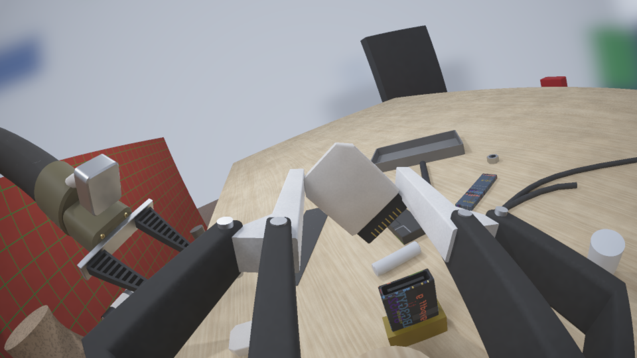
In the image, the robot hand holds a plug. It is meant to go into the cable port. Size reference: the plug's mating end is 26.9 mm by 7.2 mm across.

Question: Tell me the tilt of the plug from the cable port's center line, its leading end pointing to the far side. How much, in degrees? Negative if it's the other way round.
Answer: 0

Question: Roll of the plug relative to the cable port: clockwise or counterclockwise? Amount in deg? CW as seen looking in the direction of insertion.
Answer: 0°

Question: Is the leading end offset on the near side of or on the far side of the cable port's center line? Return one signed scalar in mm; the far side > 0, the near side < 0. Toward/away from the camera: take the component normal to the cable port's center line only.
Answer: 1.3

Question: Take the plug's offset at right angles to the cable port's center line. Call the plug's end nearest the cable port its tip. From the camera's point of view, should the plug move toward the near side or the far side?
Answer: Toward the near side.

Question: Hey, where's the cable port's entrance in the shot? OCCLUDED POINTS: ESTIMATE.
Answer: (405, 283)

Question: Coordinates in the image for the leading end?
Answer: (387, 222)

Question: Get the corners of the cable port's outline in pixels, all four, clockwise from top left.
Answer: (380, 287), (426, 270), (430, 278), (383, 296)

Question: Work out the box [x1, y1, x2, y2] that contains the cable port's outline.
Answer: [380, 270, 430, 296]

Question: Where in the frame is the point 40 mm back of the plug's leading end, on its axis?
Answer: (325, 166)

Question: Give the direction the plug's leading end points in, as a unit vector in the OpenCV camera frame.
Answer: [0.74, 0.65, 0.15]

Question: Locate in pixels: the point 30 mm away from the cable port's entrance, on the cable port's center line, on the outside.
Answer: (394, 241)

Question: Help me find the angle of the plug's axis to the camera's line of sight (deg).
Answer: 64°

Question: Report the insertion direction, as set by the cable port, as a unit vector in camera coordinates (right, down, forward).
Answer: [0.35, 0.89, 0.29]

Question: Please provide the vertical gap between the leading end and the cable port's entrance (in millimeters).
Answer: 41.0 mm

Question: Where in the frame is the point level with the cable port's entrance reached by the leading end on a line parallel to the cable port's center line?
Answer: (403, 282)

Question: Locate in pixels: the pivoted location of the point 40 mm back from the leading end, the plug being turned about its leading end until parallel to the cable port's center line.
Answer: (363, 143)
